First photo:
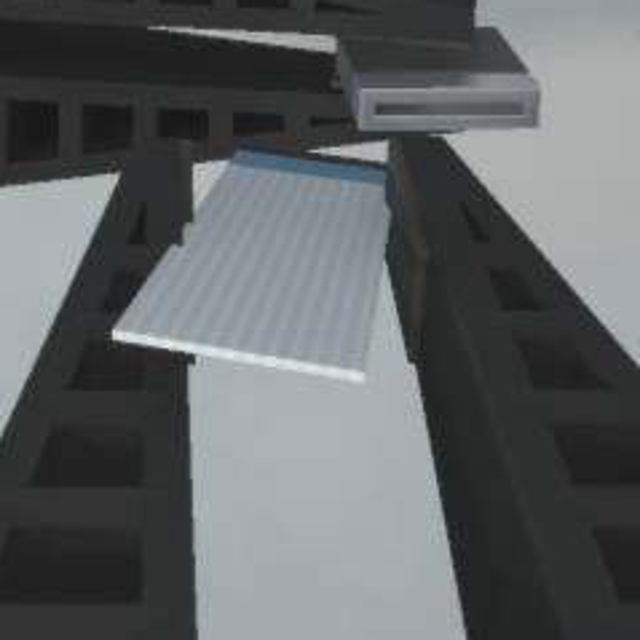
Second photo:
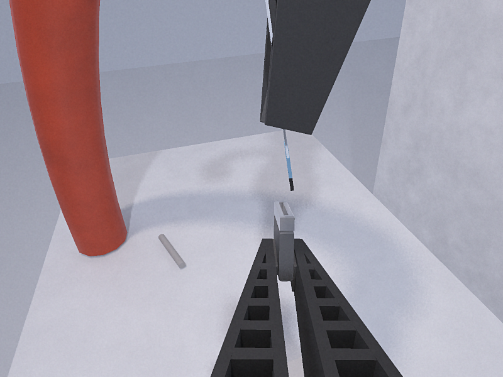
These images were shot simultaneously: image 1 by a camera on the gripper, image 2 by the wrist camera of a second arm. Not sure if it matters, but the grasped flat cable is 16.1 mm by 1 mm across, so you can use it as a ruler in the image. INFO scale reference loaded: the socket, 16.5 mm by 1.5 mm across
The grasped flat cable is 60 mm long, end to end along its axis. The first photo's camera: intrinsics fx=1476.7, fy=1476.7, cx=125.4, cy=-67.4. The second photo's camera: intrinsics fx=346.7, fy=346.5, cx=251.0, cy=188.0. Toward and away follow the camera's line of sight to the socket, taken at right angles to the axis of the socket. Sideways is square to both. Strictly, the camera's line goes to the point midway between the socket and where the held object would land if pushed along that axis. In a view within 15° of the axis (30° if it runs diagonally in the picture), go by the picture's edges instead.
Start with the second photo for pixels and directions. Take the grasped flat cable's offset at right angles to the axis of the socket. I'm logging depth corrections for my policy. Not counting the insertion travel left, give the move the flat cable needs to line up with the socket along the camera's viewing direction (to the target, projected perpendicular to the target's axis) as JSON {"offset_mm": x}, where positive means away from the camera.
{"offset_mm": 15.8}
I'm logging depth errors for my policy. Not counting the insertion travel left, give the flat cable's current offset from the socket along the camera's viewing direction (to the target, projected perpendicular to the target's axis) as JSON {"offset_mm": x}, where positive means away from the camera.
{"offset_mm": -15.8}
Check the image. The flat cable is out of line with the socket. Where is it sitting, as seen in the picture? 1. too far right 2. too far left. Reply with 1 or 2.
1
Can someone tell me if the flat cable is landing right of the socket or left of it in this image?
It's landing right of it.
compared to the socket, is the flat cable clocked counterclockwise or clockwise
clockwise
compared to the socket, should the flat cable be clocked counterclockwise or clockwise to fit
counterclockwise
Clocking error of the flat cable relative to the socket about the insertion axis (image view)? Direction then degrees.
CW 5 deg
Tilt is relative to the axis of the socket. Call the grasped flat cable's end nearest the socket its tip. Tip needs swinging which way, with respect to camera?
Toward the camera.
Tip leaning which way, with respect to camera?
Away from the camera.
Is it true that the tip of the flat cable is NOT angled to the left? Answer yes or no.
yes
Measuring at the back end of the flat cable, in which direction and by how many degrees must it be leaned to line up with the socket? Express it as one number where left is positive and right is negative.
-8°
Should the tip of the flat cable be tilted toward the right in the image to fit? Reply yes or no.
no
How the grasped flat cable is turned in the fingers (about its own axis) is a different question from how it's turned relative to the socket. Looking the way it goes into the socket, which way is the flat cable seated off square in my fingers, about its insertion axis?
Clockwise
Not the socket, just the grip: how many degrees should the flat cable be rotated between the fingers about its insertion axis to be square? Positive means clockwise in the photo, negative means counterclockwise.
-6°
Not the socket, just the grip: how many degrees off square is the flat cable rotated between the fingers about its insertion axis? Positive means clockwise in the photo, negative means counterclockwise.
6°
